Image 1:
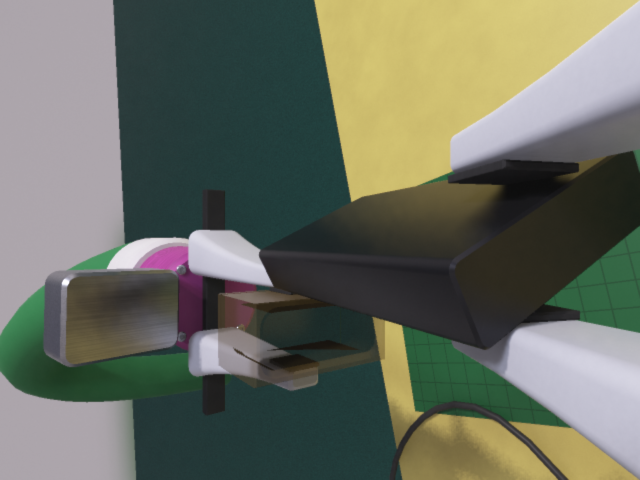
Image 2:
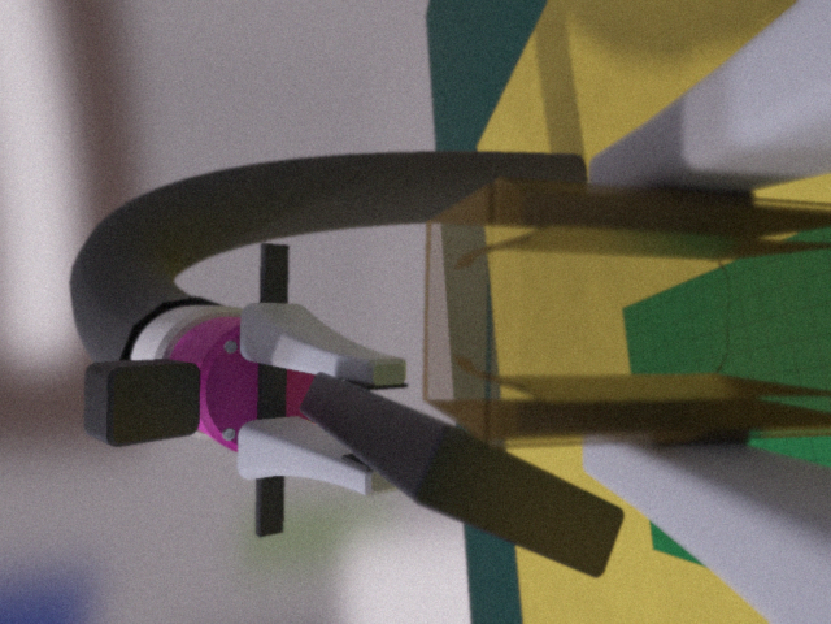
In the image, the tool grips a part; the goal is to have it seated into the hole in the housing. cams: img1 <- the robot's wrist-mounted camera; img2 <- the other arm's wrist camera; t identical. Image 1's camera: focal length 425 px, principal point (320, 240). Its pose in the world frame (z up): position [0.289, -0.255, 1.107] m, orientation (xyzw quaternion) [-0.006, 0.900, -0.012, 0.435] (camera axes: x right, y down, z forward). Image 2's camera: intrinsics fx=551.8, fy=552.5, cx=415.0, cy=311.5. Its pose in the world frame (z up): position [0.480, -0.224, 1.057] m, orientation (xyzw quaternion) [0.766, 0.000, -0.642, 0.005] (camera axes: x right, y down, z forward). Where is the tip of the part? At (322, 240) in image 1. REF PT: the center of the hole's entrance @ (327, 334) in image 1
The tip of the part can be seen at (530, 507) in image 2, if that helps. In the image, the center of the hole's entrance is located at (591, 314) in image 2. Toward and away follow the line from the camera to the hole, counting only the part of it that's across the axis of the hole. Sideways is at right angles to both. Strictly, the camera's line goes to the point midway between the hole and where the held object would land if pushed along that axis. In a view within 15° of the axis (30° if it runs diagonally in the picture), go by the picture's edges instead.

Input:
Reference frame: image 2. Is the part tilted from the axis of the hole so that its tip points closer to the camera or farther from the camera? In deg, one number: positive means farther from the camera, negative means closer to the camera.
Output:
10
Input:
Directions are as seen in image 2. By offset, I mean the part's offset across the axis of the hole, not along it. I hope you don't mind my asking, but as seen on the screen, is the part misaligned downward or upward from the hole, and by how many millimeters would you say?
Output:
Downward, 32.3 mm
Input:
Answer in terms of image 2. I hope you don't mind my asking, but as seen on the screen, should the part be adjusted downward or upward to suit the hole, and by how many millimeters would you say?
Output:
Upward, 32.3 mm
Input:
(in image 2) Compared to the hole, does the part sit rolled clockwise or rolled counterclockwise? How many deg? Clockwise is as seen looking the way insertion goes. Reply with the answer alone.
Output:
26° counterclockwise
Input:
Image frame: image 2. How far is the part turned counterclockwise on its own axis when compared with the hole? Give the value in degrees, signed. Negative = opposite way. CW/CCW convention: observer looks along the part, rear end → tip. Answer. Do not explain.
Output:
26
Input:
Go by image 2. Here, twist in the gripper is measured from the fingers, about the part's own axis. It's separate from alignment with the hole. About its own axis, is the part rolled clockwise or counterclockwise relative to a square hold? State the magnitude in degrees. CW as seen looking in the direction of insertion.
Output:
26° counterclockwise
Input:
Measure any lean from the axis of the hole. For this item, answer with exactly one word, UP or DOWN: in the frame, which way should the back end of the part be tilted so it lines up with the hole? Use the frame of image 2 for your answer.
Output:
UP
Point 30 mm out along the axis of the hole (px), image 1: (390, 354)
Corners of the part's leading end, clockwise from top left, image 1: (258, 252), (364, 196), (378, 229), (275, 288)
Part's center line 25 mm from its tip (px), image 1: (362, 239)
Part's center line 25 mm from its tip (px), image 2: (458, 467)
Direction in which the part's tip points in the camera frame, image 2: [0.40, 0.00, -0.92]
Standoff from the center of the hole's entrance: 0.63 cm
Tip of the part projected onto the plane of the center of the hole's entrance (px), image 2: (547, 521)
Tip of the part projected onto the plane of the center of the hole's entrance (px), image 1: (311, 240)
